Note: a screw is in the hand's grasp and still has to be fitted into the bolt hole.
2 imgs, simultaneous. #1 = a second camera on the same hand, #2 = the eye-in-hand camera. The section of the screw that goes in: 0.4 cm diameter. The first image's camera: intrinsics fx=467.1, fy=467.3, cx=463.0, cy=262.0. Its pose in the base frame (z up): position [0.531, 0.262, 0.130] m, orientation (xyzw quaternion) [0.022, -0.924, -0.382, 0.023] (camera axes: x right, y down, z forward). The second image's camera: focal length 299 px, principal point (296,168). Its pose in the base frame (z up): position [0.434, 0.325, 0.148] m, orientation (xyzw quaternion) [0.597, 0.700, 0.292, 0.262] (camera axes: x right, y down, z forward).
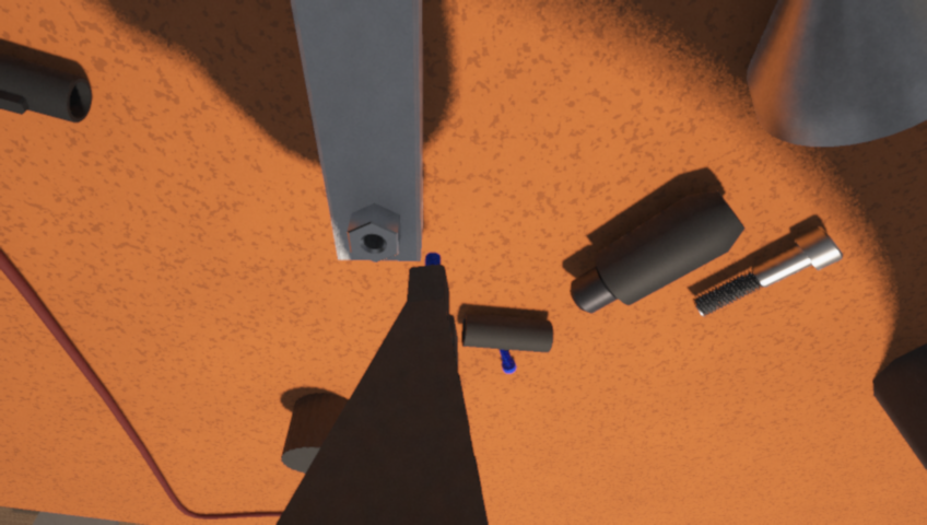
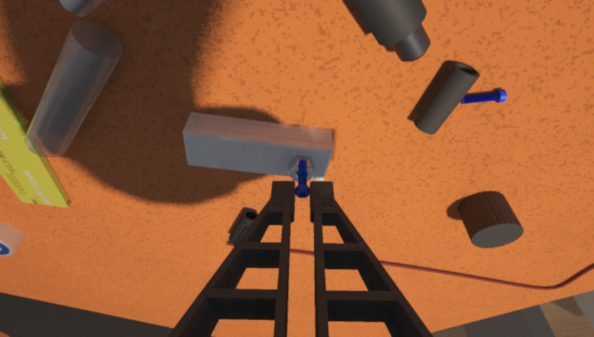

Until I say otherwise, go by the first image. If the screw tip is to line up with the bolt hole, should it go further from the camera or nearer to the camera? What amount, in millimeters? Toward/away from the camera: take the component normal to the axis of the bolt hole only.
3.6 mm further

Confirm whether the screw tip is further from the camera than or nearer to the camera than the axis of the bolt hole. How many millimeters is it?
3.6 mm nearer

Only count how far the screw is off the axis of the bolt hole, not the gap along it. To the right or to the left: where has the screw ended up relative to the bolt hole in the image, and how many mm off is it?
To the right, 14.9 mm

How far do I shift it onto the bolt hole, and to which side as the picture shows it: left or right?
14.9 mm to the left

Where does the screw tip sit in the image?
(433,257)

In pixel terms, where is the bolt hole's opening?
(373,243)

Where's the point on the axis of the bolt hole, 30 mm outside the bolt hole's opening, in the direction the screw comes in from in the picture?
(357,341)

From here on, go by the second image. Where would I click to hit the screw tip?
(302,162)

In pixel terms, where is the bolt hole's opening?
(301,174)

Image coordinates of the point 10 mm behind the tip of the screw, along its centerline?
(302,178)

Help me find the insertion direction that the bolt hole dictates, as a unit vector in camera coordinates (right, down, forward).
[0.02, -0.72, 0.69]

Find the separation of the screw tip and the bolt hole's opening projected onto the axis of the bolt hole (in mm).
6.4

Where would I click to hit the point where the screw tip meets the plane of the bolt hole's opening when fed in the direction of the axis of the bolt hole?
(302,152)

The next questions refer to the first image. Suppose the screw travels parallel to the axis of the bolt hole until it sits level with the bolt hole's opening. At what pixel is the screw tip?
(433,239)

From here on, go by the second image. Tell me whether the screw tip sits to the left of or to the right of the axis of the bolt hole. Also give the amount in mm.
0.4 mm right

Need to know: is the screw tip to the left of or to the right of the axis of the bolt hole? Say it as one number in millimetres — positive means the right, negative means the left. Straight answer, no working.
0.4

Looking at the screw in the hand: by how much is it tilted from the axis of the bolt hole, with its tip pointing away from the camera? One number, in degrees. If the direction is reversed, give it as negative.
0.6
